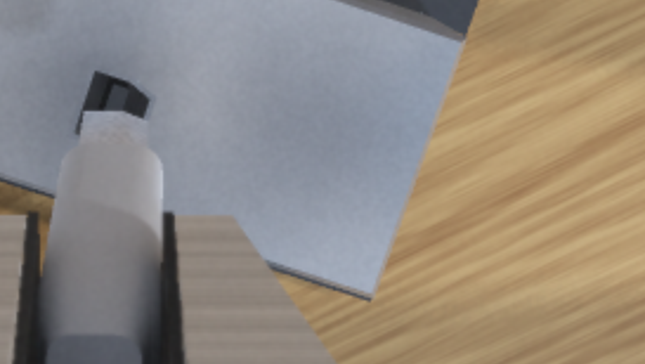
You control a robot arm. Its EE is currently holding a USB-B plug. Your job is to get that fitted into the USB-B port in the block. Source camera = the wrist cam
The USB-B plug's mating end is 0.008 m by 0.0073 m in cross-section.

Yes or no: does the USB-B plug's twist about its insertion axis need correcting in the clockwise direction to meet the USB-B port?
Yes
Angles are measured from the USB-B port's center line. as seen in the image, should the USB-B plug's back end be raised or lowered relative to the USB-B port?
it should be raised.
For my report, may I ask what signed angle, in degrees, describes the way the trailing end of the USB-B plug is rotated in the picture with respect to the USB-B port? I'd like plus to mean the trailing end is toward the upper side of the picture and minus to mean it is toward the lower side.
-11°
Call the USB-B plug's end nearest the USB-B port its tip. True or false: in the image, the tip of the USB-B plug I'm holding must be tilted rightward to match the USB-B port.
False
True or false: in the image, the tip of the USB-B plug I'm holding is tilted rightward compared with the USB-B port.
True
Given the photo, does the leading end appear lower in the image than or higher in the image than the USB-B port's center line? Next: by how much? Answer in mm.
0.1 mm higher
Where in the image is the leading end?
[116, 142]
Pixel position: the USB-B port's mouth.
[113, 111]
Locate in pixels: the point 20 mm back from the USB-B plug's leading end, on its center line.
[108, 227]
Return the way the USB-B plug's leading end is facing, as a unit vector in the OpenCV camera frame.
[0.04, -0.27, 0.96]
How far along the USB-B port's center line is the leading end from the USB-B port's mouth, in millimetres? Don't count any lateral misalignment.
Unclear when looking along the axis: roughly 12 to 30 mm. A look from the side would help.
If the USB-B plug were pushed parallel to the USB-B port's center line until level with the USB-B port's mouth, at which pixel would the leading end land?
[114, 110]
